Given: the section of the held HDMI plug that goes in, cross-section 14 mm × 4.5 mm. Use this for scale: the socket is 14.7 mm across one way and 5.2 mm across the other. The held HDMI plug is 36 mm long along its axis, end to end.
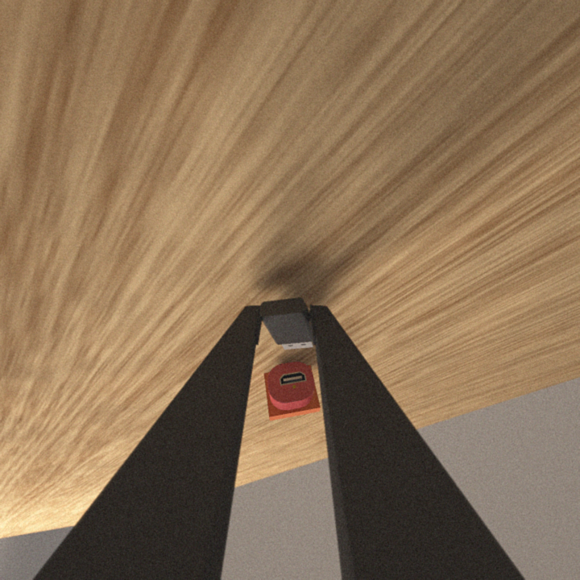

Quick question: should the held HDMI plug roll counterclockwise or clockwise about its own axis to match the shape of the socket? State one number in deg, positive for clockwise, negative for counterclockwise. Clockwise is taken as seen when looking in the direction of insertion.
-10
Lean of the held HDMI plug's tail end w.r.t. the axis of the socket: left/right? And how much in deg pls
Left, 11 degrees
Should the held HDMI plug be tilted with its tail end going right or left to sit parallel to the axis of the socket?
Right
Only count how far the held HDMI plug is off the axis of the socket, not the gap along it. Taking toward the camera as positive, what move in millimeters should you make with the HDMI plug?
1.5 mm
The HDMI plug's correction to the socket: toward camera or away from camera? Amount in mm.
Toward camera, 1.5 mm.
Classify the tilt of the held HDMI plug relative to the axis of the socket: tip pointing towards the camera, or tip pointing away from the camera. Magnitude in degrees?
Away, 4 degrees
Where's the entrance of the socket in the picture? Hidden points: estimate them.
(292, 378)
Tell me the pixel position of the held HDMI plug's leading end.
(298, 344)
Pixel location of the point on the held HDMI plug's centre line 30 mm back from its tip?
(285, 314)
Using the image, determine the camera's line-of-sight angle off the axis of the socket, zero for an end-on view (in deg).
20 degrees
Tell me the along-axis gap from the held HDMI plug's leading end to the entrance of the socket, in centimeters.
4.17 cm
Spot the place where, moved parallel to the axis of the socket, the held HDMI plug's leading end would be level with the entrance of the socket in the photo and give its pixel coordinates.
(297, 375)
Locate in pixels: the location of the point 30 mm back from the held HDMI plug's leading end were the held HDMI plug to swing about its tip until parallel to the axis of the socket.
(299, 309)
